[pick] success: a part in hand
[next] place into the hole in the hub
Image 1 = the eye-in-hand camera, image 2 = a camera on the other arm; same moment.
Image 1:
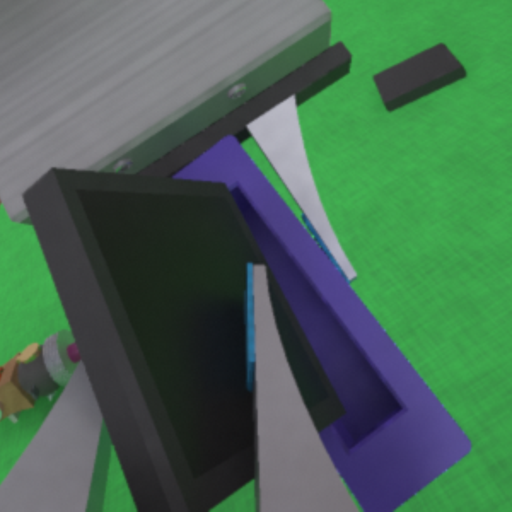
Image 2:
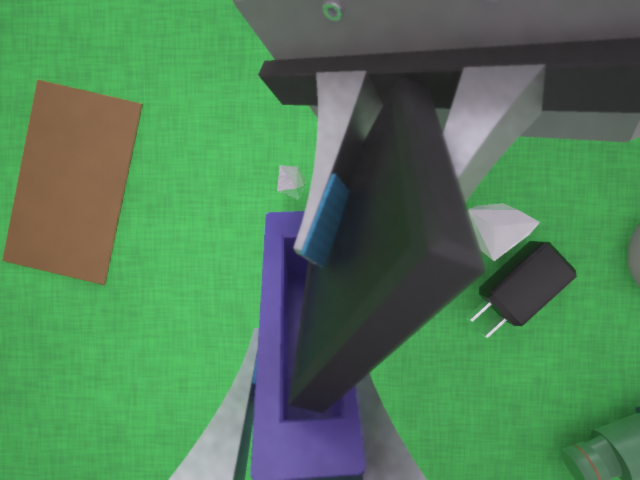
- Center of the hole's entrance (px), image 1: x=287, y=304
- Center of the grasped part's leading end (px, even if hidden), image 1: x=269, y=296
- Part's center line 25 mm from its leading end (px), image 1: x=210, y=309
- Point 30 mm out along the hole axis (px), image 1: x=263, y=288
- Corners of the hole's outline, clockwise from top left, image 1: x=191, y=218, x=236, y=184, x=403, y=408, x=349, y=450
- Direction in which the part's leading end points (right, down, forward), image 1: [0.54, 0.14, 0.83]
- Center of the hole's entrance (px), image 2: x=307, y=308
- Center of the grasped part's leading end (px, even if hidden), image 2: x=314, y=311
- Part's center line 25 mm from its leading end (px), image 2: x=352, y=257
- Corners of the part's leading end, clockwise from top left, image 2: x=313, y=243, x=329, y=248, x=315, y=407, x=293, y=402
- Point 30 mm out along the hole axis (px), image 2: x=304, y=239
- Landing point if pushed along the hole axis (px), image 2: x=314, y=318
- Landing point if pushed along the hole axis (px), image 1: x=272, y=298
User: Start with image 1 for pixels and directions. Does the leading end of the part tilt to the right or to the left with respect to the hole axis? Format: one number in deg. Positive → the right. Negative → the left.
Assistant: 18
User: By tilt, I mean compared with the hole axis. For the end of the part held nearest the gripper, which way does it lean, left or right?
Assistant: left
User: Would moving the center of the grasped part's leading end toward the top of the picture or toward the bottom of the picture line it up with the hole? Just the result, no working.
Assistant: Down
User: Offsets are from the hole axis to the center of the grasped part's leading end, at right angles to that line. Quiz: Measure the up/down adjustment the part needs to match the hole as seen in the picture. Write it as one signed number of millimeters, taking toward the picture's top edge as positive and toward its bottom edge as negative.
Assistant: -2 mm
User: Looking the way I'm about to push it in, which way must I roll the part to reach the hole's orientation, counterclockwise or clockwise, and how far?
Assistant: Counterclockwise, 8°.
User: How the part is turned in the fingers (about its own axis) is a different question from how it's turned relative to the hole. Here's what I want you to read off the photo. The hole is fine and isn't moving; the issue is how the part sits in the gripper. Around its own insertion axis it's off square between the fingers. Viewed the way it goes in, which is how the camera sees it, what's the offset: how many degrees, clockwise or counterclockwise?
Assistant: 33 degrees counterclockwise
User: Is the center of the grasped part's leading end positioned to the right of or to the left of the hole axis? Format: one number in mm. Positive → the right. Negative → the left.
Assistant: -4
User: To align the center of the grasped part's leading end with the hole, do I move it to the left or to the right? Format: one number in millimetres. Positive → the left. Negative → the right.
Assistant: -4
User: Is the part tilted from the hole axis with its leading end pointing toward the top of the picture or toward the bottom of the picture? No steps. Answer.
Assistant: Up
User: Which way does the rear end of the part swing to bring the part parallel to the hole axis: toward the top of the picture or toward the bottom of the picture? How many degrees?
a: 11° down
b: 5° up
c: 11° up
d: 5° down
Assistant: c
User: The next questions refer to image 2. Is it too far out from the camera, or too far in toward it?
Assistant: Too far in toward the camera, 3 mm.
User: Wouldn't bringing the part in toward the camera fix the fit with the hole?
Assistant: No
